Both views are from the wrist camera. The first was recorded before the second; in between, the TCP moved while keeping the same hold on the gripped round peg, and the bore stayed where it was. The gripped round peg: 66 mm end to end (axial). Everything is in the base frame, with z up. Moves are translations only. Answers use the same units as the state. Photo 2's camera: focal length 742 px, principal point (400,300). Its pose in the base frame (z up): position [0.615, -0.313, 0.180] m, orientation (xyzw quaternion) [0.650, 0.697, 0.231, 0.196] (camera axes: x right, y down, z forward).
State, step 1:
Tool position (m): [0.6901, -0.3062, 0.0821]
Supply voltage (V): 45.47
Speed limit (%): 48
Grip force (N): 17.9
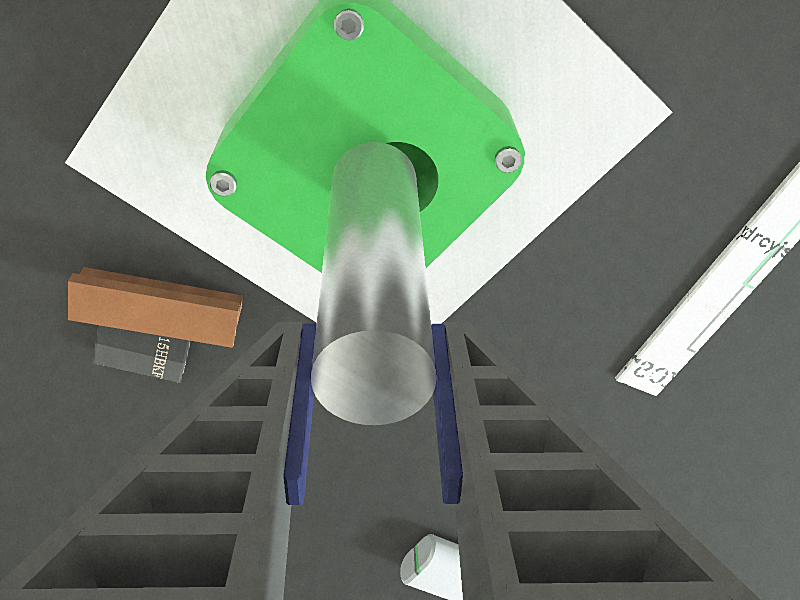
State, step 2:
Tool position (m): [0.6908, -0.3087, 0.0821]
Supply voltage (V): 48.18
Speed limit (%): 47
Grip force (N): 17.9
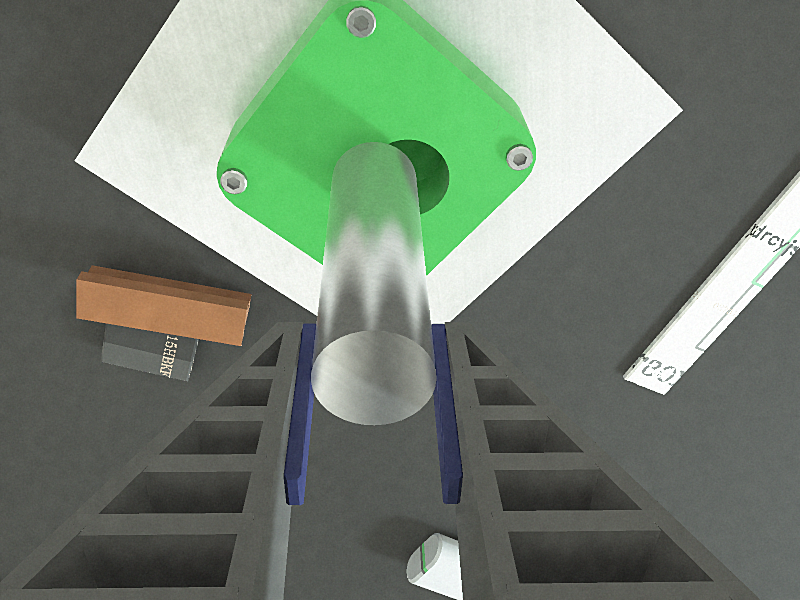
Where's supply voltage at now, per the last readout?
48.18 V
